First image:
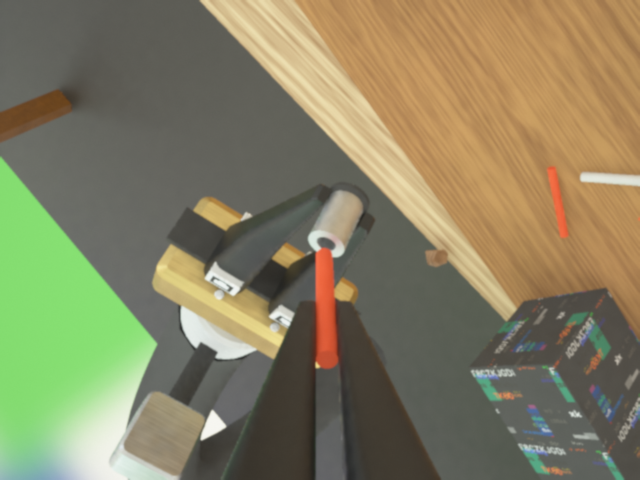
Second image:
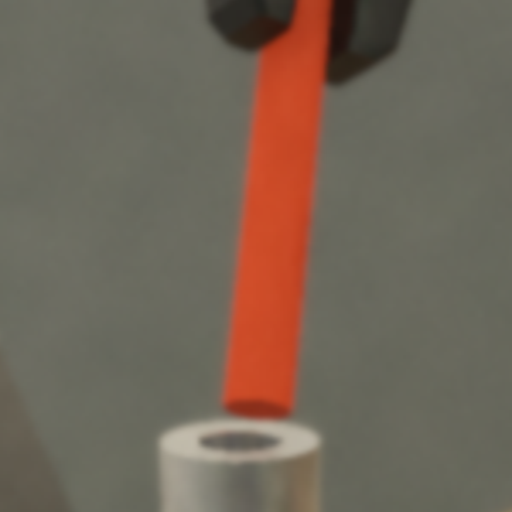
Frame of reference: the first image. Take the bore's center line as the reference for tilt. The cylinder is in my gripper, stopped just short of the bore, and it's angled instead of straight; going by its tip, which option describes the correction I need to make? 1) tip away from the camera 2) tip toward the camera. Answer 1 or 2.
2
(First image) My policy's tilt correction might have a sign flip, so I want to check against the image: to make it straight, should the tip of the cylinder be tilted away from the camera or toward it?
The tip should be tilted toward the camera.
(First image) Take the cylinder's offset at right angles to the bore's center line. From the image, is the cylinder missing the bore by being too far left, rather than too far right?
No
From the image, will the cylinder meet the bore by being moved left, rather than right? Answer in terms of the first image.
Yes
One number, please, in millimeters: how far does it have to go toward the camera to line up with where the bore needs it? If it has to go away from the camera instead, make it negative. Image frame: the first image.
+2 mm
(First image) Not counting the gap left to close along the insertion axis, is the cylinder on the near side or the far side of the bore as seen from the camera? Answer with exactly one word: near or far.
far
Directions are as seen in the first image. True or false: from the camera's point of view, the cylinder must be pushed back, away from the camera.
False
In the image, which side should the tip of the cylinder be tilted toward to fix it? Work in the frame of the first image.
Right
